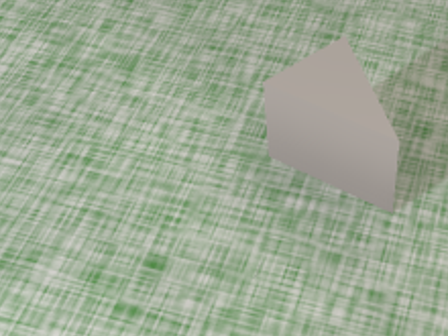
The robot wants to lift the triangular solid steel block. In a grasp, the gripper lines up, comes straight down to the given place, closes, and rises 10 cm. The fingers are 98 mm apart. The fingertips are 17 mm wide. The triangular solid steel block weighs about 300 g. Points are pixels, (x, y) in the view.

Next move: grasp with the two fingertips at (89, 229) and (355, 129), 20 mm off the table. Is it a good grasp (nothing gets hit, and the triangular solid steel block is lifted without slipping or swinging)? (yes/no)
no
